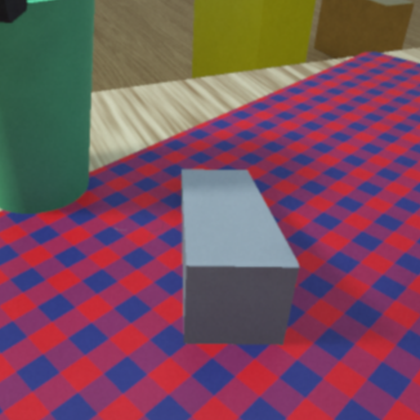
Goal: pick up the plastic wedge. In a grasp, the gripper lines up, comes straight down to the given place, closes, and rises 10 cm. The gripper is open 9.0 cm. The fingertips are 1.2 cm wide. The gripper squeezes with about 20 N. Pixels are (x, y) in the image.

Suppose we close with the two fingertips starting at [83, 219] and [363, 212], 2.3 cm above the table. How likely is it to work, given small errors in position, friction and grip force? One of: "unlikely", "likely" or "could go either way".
could go either way
